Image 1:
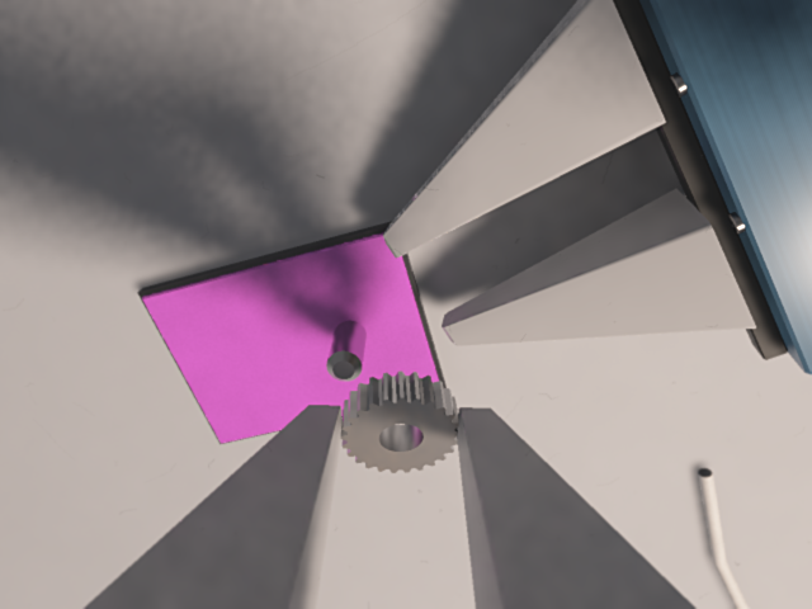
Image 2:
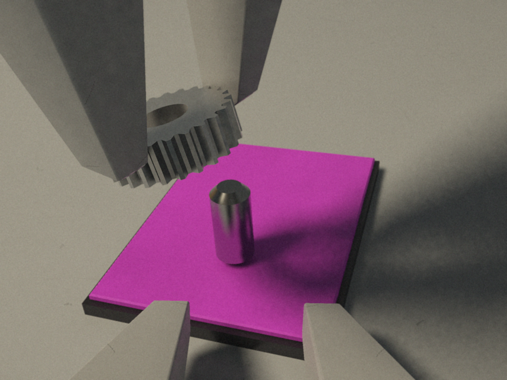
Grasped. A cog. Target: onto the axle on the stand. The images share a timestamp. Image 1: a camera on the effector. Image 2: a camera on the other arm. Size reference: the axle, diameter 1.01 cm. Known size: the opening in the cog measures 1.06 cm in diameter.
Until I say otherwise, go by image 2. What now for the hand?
Swing the cog's rear end 12° right and 6° to the near side, pivoting on its leading end. Shift the cog 11 mm right and 12 mm to the far side. Then slide it straight on.

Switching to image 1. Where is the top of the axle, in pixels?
(343, 370)

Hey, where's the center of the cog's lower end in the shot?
(399, 411)

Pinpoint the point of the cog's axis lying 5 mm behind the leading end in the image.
(400, 427)

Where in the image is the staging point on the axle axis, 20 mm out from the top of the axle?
(334, 415)

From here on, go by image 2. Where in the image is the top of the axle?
(229, 186)

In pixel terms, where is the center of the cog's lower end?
(176, 151)

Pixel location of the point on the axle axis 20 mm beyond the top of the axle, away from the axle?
(222, 111)

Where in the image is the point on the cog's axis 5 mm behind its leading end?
(168, 129)

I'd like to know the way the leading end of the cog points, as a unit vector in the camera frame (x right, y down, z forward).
[0.27, 0.84, 0.47]

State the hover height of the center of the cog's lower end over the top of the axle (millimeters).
18 mm

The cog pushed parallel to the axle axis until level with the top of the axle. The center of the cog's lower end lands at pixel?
(186, 220)

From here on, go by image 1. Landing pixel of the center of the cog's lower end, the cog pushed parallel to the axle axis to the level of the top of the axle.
(400, 372)
